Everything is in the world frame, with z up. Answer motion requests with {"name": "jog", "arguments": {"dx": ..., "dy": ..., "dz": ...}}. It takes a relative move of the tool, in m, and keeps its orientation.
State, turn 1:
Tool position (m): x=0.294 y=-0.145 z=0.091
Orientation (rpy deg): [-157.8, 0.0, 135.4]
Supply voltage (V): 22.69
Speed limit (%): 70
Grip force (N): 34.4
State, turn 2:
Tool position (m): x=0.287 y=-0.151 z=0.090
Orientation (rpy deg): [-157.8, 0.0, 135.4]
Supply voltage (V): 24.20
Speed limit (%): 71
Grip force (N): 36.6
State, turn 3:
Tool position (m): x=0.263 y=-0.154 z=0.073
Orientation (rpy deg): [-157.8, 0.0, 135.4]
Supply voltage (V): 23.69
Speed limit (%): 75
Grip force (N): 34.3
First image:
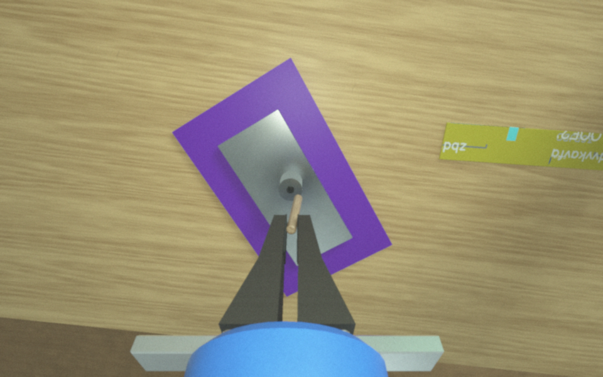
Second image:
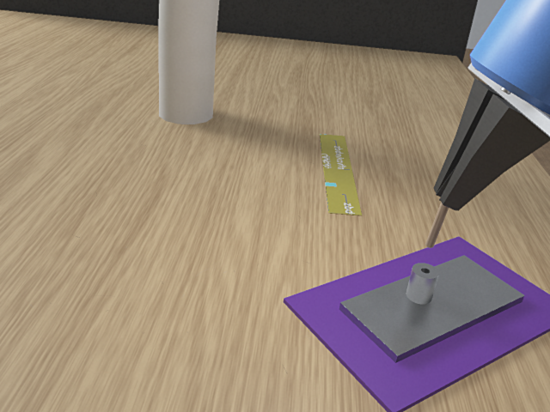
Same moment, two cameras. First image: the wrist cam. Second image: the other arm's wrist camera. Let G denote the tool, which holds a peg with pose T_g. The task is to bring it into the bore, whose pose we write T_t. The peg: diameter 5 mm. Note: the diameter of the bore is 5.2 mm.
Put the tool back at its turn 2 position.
{"name": "jog", "arguments": {"dx": 0.024, "dy": 0.003, "dz": 0.017}}
